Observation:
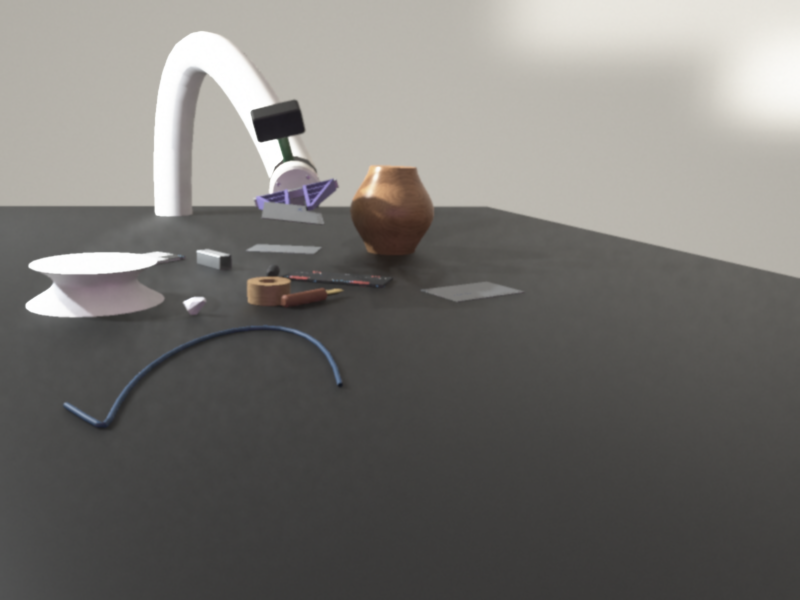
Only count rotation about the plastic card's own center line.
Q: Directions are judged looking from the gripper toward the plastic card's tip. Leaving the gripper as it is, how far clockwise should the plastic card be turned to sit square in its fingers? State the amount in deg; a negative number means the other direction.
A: +20
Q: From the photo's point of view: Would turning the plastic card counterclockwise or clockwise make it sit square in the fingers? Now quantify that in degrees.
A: Counterclockwise, 20 degrees
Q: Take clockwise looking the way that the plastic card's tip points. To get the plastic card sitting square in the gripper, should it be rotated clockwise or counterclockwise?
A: Clockwise
